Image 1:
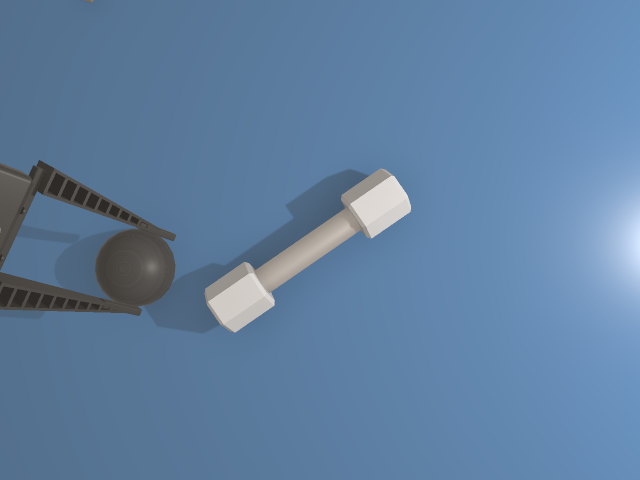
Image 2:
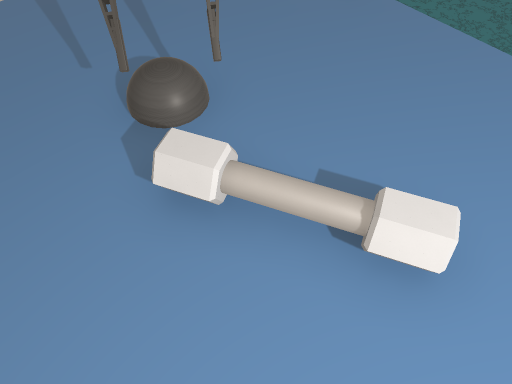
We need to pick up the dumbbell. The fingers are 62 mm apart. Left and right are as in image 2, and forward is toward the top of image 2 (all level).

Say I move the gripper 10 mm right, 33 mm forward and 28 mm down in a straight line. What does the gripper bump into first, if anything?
The dome
